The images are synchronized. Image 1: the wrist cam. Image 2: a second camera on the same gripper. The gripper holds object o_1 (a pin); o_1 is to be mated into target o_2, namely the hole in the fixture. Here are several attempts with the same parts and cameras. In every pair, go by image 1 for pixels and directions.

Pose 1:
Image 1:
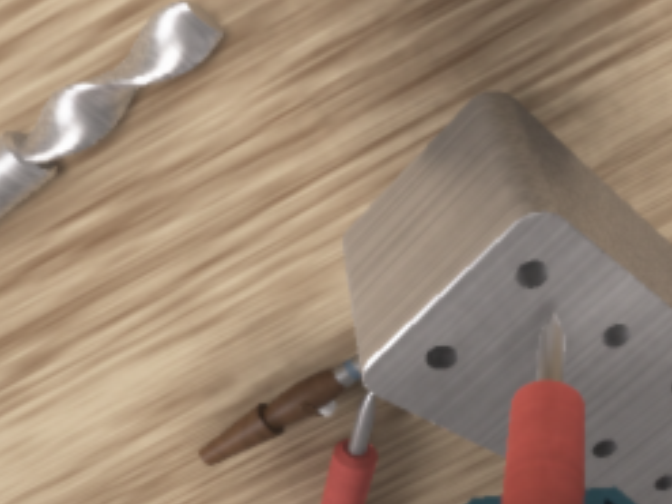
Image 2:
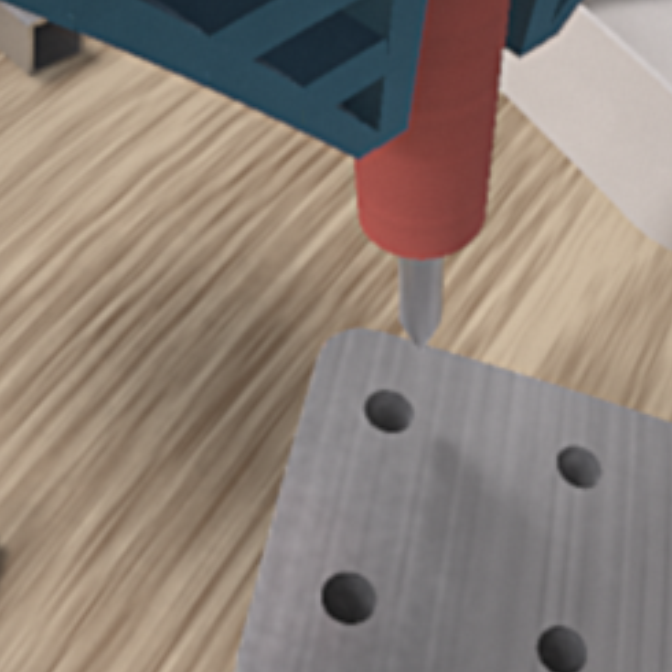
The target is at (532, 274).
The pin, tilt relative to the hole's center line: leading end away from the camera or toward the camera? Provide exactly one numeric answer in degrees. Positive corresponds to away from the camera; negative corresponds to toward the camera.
8

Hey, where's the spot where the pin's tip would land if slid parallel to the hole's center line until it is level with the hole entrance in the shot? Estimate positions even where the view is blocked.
(538, 272)

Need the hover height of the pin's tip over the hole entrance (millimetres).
12 mm

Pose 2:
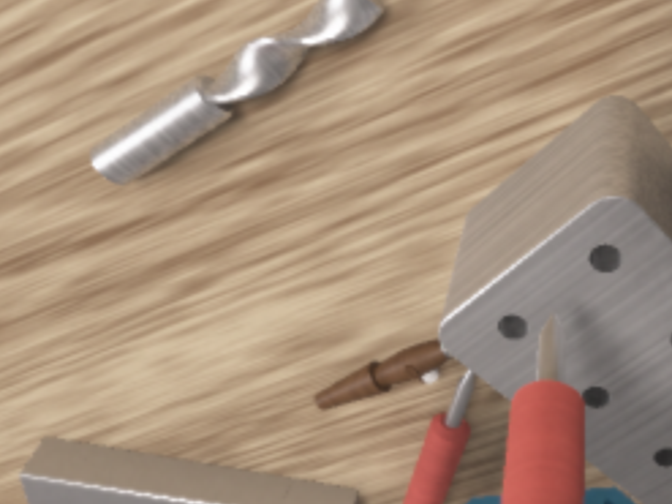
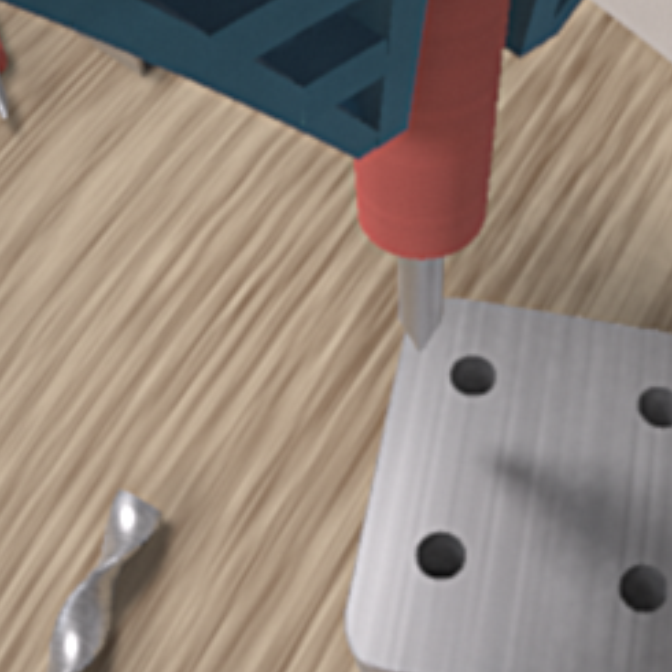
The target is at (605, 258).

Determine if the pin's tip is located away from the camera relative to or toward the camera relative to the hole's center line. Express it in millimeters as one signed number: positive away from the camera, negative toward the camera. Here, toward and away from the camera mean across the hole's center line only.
1

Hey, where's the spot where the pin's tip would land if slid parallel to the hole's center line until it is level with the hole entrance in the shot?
(558, 260)

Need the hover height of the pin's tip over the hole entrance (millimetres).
17 mm
